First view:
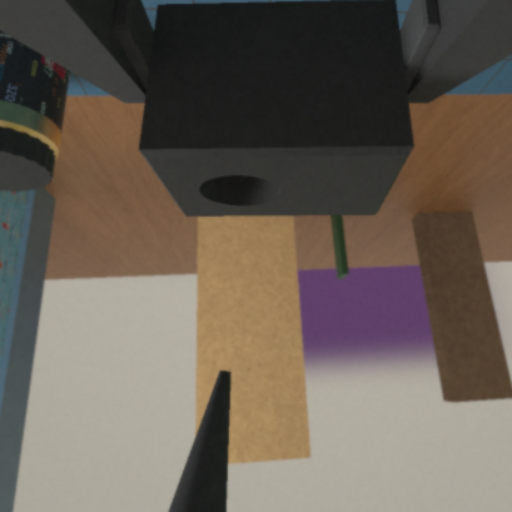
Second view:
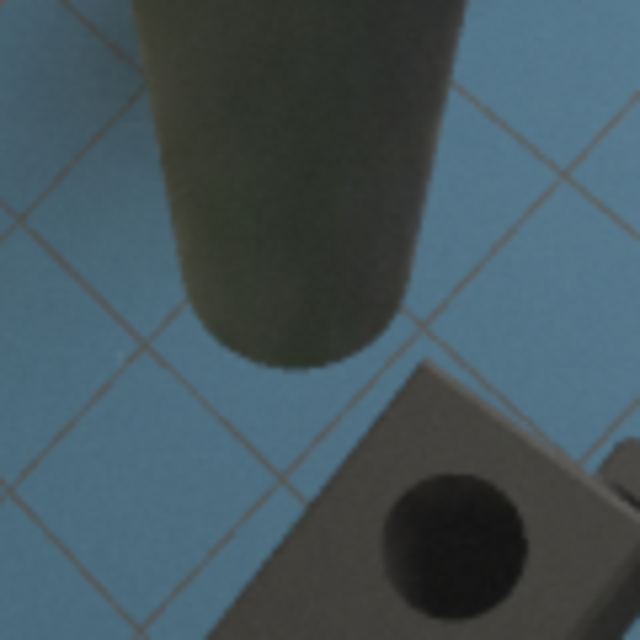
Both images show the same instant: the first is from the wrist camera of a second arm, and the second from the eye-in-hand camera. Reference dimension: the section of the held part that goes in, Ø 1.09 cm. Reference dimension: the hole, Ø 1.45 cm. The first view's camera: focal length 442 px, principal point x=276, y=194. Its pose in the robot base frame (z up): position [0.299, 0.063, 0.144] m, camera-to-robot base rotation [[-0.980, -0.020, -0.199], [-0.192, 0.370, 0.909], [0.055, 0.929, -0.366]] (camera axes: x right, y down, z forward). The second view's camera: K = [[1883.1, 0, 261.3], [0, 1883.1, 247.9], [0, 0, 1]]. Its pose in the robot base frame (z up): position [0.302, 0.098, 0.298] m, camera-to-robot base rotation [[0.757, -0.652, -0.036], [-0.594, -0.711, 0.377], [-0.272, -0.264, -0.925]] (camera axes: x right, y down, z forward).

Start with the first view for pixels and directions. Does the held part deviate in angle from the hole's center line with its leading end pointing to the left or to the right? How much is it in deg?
Right, 9°

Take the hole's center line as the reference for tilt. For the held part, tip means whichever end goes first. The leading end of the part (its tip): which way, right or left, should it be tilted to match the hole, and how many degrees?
Left, 9°
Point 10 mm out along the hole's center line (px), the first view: x=238, y=246

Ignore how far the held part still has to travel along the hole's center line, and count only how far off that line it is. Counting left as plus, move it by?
-1.4 mm
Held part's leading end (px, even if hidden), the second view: x=294, y=356
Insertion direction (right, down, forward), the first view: [0.00, -0.93, 0.37]

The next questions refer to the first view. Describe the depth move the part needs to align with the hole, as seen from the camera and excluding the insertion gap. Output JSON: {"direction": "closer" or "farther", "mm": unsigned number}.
{"direction": "closer", "mm": 14.9}

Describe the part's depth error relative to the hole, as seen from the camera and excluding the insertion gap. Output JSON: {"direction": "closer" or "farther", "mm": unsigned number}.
{"direction": "farther", "mm": 14.9}
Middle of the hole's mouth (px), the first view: x=240, y=191
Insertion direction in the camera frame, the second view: [0.23, 0.31, 0.92]
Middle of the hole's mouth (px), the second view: x=453, y=546
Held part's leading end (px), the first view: x=225, y=371
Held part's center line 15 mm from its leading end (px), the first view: x=207, y=465
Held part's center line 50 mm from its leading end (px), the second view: x=297, y=146
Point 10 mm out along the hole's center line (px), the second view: x=438, y=528
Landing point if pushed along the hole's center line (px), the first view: x=231, y=218
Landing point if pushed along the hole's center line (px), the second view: x=359, y=432

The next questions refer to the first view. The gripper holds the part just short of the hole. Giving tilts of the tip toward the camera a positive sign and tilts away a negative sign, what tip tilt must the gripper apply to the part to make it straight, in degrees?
+9°

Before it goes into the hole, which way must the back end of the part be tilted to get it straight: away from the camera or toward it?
The back end must be tilted 9° away from the camera.
